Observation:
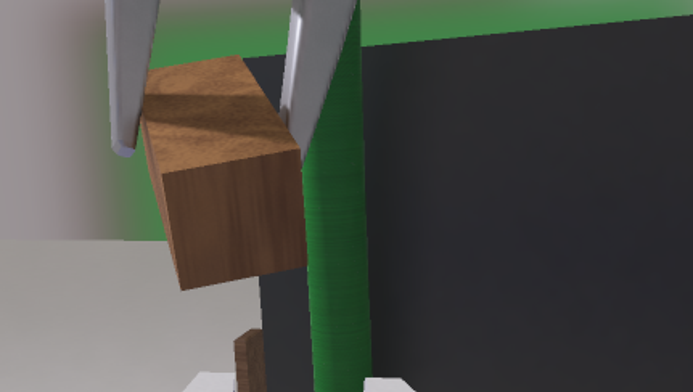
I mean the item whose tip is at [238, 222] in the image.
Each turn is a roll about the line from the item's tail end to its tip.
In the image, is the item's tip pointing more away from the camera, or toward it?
toward
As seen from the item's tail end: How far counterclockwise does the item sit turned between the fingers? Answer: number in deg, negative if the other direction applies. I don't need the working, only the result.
-25
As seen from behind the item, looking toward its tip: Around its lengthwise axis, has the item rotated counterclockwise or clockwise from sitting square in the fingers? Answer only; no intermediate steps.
clockwise
